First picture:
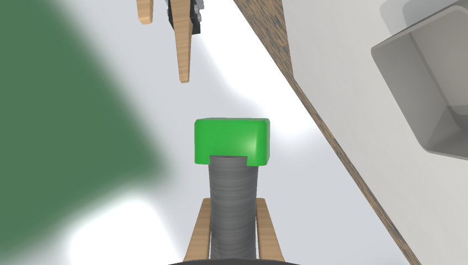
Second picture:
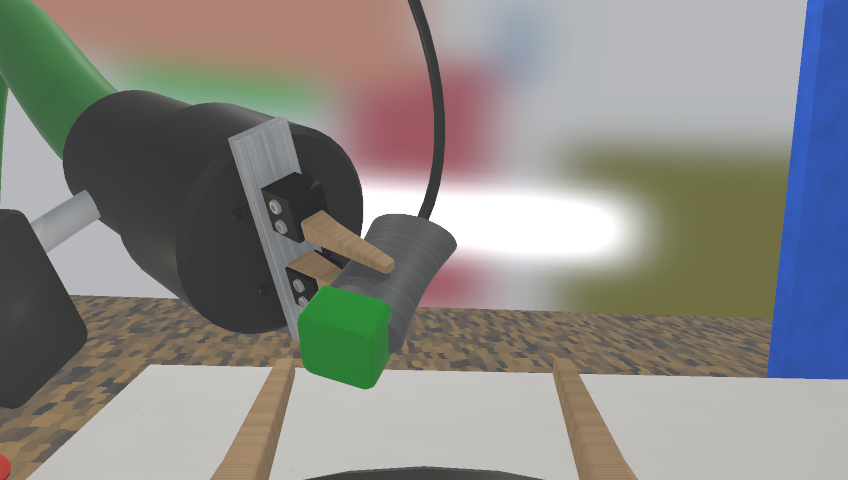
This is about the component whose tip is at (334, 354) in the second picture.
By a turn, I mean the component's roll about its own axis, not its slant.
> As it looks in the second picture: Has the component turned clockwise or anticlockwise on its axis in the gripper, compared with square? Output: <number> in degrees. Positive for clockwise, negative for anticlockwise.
9
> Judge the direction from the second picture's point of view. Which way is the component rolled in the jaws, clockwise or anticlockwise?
Clockwise
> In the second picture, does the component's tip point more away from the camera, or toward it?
Toward
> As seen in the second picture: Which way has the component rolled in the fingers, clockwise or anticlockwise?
Clockwise
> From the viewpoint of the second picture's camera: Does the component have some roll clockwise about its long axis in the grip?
Yes
